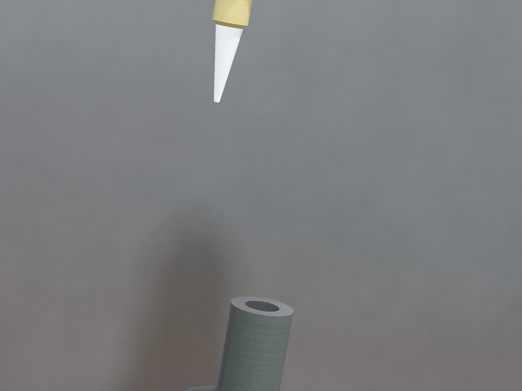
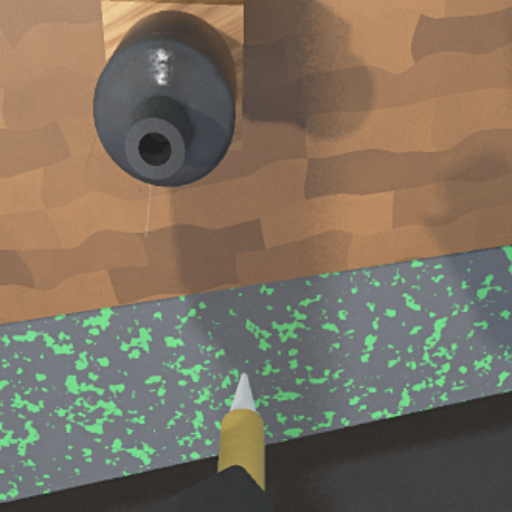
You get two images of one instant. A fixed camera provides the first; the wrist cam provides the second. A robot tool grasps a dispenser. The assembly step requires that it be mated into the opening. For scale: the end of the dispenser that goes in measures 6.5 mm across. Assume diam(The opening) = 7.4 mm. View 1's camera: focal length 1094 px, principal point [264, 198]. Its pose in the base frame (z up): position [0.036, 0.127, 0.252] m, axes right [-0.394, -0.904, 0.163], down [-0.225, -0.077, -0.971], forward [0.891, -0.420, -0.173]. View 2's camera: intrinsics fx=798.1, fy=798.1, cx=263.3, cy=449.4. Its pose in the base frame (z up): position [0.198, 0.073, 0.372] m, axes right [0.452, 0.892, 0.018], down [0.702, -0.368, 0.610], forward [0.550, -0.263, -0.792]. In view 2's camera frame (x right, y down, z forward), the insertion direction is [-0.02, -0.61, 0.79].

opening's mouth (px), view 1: [262, 306]
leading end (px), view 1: [216, 101]
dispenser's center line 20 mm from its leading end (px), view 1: [230, 18]
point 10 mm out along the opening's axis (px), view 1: [270, 260]
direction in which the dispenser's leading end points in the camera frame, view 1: [-0.18, 0.96, 0.19]
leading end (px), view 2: [244, 375]
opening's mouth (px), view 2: [154, 149]
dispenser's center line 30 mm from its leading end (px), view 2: [241, 460]
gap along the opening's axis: 38 mm
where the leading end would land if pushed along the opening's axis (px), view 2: [244, 295]
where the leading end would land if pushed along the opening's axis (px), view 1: [192, 253]

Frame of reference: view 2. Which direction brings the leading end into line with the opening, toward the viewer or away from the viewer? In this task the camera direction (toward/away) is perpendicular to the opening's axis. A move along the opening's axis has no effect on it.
toward

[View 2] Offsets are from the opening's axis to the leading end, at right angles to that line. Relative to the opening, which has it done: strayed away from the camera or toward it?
away

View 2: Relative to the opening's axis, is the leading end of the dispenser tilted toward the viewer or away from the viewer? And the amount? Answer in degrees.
away, 1.0°

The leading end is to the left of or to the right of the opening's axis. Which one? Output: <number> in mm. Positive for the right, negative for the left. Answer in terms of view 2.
25

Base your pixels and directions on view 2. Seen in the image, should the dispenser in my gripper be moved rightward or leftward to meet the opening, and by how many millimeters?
Leftward, 25 mm
